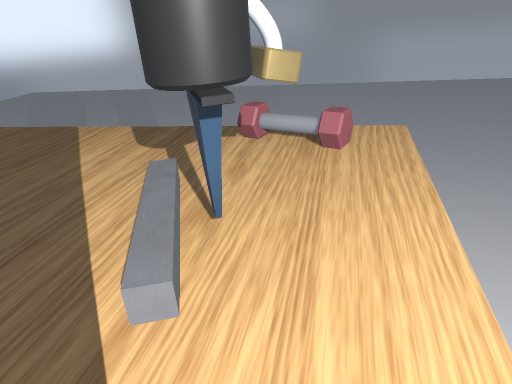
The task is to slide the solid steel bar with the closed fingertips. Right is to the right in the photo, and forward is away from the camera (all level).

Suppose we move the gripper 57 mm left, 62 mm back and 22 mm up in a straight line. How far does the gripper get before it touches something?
About 41 mm
